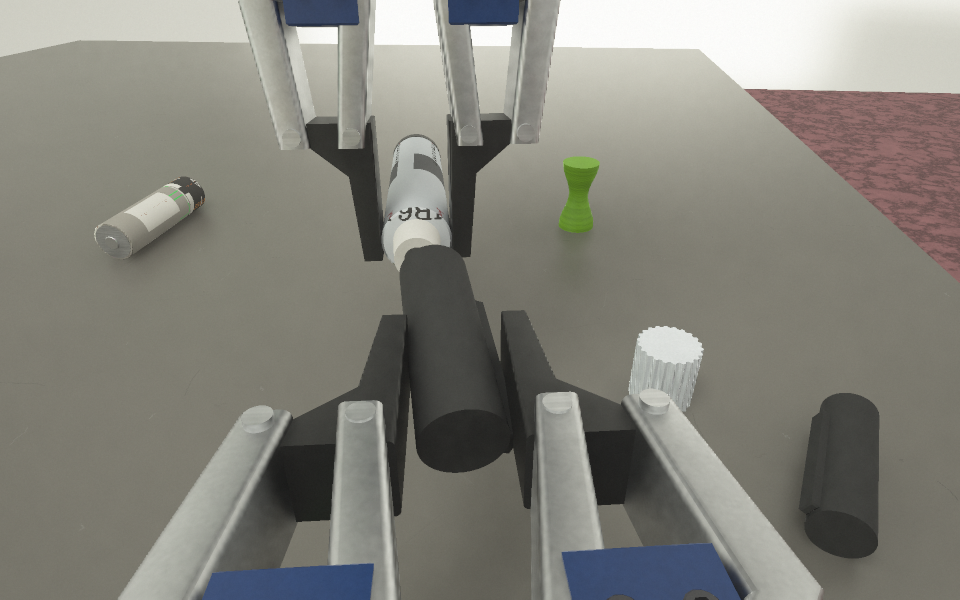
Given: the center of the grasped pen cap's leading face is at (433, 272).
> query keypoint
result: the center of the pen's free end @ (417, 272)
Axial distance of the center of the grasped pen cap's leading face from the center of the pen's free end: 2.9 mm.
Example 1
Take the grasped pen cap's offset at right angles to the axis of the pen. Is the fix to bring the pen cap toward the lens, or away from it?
Away from the lens, 1.1 mm.

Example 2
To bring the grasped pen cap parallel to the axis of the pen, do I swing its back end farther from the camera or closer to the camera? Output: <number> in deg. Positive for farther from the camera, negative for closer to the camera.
-9

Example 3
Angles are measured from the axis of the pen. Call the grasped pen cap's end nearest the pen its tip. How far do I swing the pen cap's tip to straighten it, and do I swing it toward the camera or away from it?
9°, away from the camera

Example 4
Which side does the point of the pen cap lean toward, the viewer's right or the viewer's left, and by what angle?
The viewer's left, 4°

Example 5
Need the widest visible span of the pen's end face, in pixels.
16 px

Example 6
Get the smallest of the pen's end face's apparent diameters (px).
14 px

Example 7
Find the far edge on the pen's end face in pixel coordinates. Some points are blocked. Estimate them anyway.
(417, 279)

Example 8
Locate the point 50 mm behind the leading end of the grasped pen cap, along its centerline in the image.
(460, 425)

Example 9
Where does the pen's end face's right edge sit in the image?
(425, 272)

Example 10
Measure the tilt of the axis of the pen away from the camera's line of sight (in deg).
25°

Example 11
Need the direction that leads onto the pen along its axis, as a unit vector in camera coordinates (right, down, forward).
[-0.10, -0.46, 0.88]

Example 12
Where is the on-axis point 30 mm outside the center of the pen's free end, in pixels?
(417, 332)

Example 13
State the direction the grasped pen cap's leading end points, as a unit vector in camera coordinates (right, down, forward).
[-0.17, -0.59, 0.79]

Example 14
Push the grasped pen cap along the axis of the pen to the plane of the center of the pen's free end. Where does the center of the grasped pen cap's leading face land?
(432, 268)

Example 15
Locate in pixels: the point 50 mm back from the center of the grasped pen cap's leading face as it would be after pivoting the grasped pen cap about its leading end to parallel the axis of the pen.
(440, 394)

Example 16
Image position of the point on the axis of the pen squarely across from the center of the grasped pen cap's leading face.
(417, 277)
